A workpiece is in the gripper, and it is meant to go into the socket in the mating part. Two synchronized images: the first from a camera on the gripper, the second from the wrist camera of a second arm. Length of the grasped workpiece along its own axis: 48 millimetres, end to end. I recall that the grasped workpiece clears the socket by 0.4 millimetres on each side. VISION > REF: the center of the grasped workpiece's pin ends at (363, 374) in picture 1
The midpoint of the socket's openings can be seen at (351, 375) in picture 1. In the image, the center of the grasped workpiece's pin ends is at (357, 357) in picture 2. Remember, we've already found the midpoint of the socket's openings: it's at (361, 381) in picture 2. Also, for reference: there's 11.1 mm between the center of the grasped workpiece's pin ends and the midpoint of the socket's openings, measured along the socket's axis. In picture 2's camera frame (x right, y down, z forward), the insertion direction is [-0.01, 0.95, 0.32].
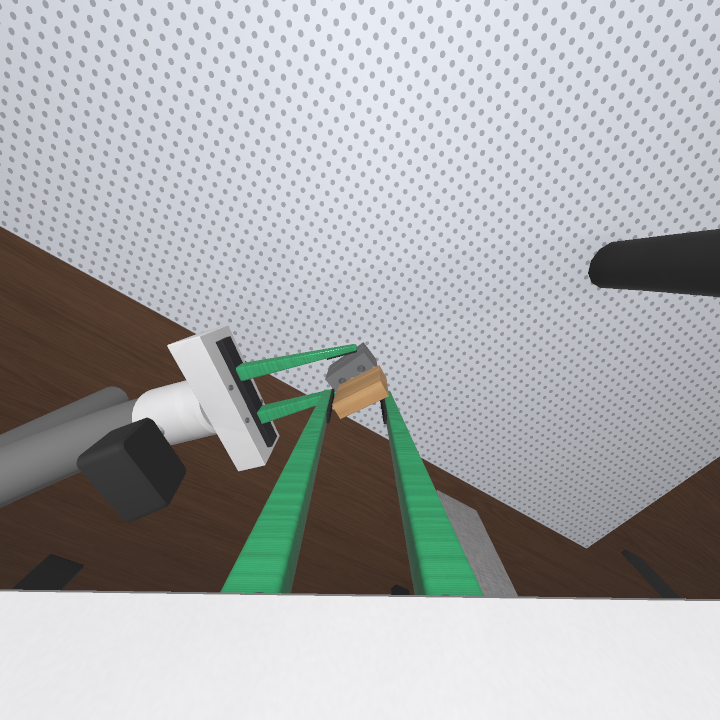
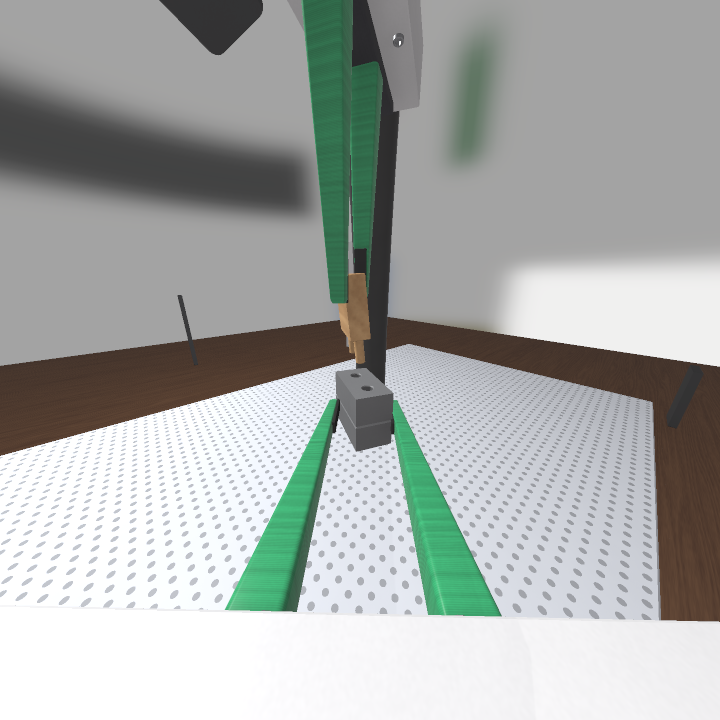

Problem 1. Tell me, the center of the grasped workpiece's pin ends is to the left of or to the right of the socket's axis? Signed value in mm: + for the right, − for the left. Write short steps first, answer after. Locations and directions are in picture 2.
Leading end at (357, 357), socket at (361, 381)
Gap along the axis ≈ 11.1 mm
Pushed straight in, it lands at (357, 374)
Its miss has a component of 4.5 px to the left
Scale that way ≈ 1.65 px/mm
Offset = 4.5 / 1.65 = 2.7 mm
So: -2.7
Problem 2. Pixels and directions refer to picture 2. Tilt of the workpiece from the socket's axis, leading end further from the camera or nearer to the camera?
further
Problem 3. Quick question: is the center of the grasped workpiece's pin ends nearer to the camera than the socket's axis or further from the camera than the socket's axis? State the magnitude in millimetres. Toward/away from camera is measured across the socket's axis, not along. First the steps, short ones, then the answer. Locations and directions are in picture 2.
Picture 2: leading end at (357, 357), socket at (361, 381)
Picture 1: leading end at (363, 374), socket at (351, 375)
Let g be the gap along the axis, d the offset away from picture 2's camera, and s the offset to the right in picture 2
s ≈ -2.7 mm
In picture 2 it looks 14.6 mm out along the axis: 0.92 g + 0.4 d = 14.6
In picture 1 it looks 9.3 mm across the axis (right is positive): 0.93 d + 0.36 s = 9.3
Solving: g = 11.1 mm, d = 11.0 mm
So: further, 11.0 mm
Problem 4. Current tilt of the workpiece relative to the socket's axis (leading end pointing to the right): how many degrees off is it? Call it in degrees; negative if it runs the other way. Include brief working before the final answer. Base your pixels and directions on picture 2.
Leading end at (357, 357)
30 mm back along its center line: (351, 307)
If it were straight, that would be at (357, 307)
The difference has a component of 5.5 px to the left
At about 1.75 px/mm, that's 5.5 / 1.75 = 3.1 mm
Its back end leans asin(3.1 / 30) = 6° that way, so its leading end points to the right
So: +6
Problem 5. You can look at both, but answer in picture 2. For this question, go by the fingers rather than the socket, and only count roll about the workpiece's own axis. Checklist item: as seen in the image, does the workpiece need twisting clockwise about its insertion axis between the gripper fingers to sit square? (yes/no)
Yes
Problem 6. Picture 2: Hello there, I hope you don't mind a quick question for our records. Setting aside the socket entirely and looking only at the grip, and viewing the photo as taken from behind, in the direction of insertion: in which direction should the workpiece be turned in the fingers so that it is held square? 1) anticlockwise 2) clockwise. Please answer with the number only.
2
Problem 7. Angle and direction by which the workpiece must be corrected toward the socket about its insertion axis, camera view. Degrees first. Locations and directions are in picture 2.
7° counterclockwise
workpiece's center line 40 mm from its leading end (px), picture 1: (360, 395)
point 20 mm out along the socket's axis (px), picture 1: (350, 386)
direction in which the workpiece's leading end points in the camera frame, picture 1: [0.06, -0.26, 0.96]
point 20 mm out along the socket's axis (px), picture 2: (361, 348)
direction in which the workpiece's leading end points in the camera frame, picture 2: [0.10, 0.93, 0.35]
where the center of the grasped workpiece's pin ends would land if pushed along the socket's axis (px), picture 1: (363, 369)
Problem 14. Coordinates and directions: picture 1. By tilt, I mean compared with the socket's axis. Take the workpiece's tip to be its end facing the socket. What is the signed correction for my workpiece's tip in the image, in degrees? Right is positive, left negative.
-4°
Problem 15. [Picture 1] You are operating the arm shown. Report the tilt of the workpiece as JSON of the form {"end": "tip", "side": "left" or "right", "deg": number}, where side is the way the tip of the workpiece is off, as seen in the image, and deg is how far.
{"end": "tip", "side": "right", "deg": 4}
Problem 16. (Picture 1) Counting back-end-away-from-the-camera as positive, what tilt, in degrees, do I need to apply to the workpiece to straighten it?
5 degrees
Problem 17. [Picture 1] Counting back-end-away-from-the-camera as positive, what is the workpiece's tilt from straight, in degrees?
-5 degrees
